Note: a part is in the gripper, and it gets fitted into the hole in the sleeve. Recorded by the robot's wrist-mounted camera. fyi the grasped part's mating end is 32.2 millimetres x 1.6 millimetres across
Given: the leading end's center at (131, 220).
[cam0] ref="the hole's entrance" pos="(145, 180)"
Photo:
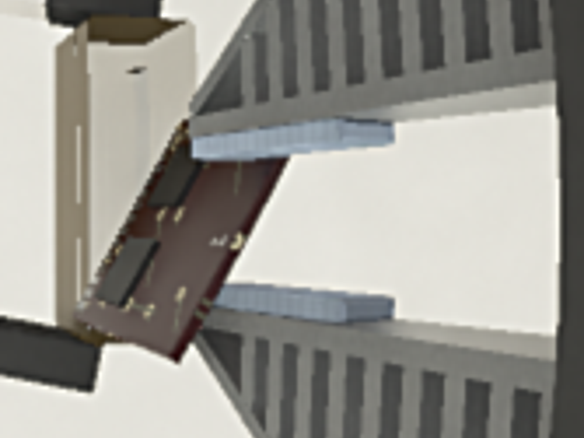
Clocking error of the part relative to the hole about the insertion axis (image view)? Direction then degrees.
CW 30 deg
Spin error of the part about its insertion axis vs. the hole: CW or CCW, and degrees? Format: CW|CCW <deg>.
CW 30
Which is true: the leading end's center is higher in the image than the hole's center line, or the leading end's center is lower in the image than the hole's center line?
lower
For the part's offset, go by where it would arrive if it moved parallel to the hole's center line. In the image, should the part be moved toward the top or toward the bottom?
Top
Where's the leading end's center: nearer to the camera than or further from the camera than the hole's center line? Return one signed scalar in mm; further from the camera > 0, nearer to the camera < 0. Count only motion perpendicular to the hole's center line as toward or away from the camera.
-2.7
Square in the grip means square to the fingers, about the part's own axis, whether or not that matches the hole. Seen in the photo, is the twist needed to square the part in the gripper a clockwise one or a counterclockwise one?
It's a counterclockwise twist.
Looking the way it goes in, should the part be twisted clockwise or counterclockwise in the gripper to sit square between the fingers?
It should be twisted counterclockwise in the gripper.
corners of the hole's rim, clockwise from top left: (137, 67), (149, 67), (151, 293), (138, 293)
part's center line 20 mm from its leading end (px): (176, 221)
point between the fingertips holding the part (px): (216, 220)
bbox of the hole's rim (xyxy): [137, 67, 151, 293]
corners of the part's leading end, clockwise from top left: (179, 121), (188, 126), (79, 321), (70, 315)
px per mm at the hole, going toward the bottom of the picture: 7.0
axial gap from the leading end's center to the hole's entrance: 0.2 mm
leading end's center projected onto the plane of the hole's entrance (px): (130, 220)
